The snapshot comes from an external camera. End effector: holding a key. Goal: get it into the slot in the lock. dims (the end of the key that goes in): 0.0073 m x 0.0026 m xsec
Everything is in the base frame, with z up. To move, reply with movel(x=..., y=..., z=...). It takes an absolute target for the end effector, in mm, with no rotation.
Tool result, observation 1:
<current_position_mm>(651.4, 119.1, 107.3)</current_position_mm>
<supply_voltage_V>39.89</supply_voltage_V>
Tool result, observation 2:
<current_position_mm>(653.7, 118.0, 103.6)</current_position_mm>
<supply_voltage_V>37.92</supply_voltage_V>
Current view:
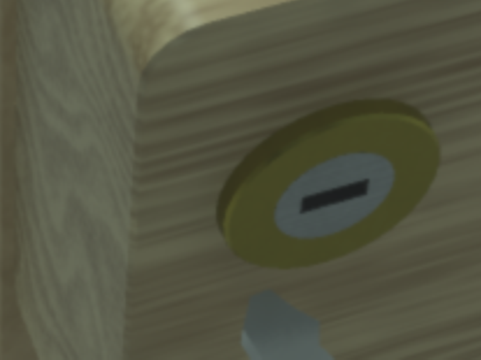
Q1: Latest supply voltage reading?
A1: 37.92 V

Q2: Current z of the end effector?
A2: 103.6

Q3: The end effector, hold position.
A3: movel(x=653.7, y=118.0, z=103.6)
